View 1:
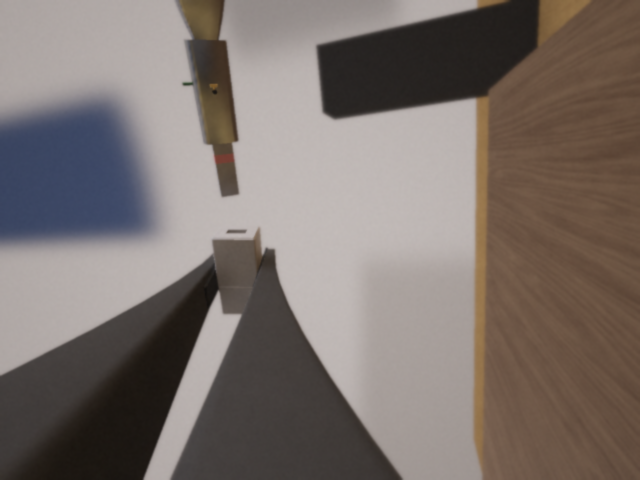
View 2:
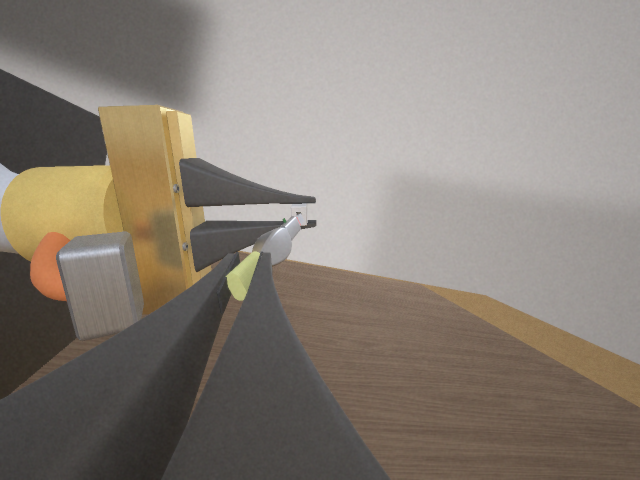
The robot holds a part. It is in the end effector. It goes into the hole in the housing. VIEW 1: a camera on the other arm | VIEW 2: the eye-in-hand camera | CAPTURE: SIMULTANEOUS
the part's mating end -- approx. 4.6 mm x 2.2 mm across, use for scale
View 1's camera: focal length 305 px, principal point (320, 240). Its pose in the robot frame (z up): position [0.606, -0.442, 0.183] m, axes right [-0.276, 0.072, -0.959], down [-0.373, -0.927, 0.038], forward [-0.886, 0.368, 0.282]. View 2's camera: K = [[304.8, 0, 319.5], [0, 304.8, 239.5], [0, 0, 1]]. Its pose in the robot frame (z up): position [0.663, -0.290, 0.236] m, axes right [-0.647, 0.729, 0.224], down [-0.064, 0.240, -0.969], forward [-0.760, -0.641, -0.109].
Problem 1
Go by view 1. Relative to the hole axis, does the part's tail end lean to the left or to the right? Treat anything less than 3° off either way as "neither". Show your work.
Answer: Leading end at (229, 194)
30 mm back along its center line: (208, 58)
If it were straight, that would be at (214, 59)
The difference has a component of 5.5 px to the left
At about 5.03 px/mm, that's 5.5 / 5.03 = 1.1 mm
Its tail end leans asin(1.1 / 30) = 2° that way, so its leading end points to the right
=> neither

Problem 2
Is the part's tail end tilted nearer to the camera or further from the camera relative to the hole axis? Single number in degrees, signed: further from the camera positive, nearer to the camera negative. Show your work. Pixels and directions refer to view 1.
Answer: If it were straight, the part would be seen about 75° from end-on
It's seen about 66° from end-on
Its tail end leans 75 - 66 = 9° nearer to the camera, so its leading end points further from the camera
=> -9

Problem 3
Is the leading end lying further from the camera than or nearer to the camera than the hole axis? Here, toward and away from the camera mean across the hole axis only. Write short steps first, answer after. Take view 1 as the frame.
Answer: View 1: leading end at (229, 194), hole at (236, 231)
View 2: leading end at (300, 217), hole at (298, 216)
Let g be the gap along the axis, d the offset away from view 1's camera, and s the offset to the right in view 1
s ≈ -0.6 mm
In view 1 it looks 9.6 mm out along the axis: 0.93 g + 0.38 d = 9.6
In view 2 it looks 1.2 mm across the axis (right is positive): 0.84 d + 0.54 s = 1.2
Solving: g = 9.6 mm, d = 1.8 mm
=> further

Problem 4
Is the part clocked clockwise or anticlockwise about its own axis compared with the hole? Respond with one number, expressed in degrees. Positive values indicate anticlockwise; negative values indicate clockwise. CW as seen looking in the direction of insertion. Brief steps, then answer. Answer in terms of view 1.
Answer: Across its leading end, its midline runs from (220, 196) to (238, 193)
Matched to the hole, that would run from (221, 194) to (238, 194)
So it's rolled about 24° anticlockwise
=> 24

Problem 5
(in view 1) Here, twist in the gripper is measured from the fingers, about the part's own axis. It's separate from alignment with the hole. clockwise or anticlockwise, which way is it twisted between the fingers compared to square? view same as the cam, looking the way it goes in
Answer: anticlockwise

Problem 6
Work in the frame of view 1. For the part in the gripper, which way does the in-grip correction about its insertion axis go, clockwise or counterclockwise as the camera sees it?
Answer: clockwise
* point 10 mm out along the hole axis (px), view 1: (232, 194)
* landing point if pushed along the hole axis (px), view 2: (301, 214)
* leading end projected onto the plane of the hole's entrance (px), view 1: (233, 229)
